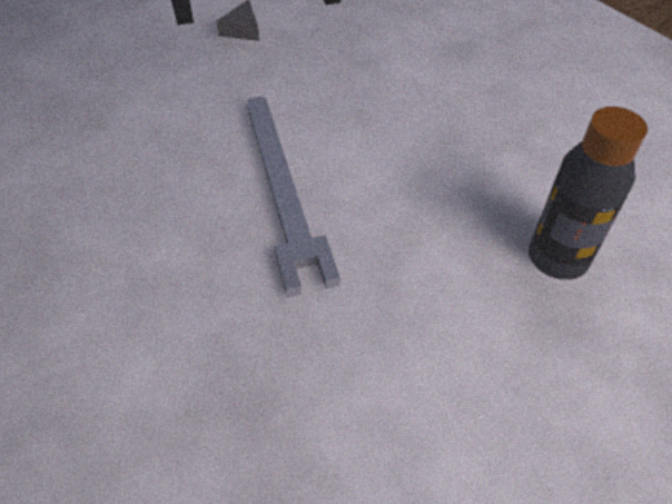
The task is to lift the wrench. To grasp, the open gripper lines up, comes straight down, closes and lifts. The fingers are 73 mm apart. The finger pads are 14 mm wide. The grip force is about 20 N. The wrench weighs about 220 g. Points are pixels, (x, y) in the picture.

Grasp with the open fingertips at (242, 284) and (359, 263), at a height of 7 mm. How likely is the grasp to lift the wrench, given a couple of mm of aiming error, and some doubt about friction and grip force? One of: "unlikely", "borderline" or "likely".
borderline
